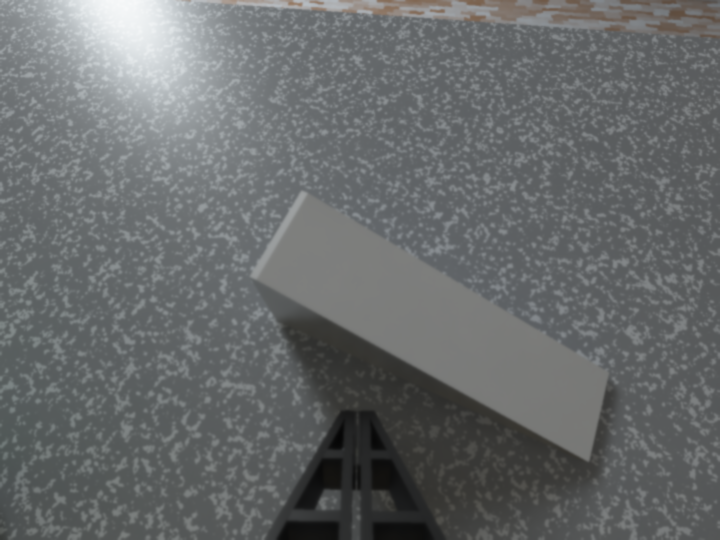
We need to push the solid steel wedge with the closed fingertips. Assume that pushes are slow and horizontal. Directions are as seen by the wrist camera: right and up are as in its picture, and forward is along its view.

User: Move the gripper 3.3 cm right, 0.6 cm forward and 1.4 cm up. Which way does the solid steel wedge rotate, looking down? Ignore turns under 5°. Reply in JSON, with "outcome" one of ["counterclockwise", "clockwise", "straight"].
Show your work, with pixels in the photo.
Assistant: The push goes from (357, 422) to (470, 367).
In the photo, it goes mostly right.
The center of mass is at (398, 316).
The push's line passes below the center of mass.
Pushing right, below the center of mass, turns it counterclockwise.
Answer: {"outcome": "counterclockwise"}
